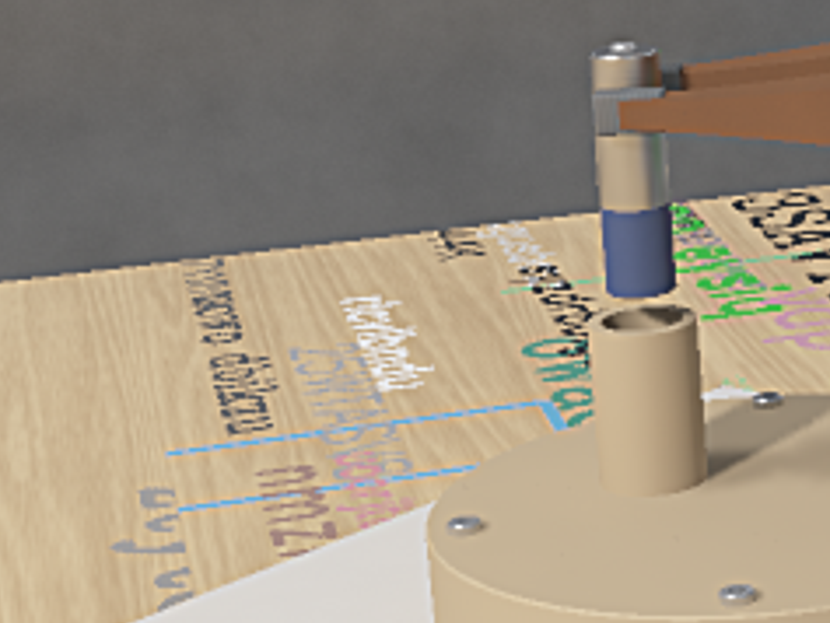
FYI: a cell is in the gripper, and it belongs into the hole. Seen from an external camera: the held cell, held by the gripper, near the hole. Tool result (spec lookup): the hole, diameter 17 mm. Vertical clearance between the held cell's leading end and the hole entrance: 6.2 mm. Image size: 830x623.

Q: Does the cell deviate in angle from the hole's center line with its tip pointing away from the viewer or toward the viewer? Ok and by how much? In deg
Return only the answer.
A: 0°
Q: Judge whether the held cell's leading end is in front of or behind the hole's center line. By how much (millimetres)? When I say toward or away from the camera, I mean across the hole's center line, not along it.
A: Hard to tell from this view: probably between 7 mm in front and 5 mm behind. I'd look again from closer, or from another side.
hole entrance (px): (642, 319)
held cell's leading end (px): (641, 290)
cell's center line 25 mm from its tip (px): (632, 171)
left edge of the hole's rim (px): (600, 322)
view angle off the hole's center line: 74°
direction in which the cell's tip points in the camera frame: [0.03, 0.96, 0.27]
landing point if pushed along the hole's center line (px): (644, 319)
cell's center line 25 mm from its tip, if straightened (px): (632, 171)
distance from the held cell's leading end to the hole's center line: 0 mm
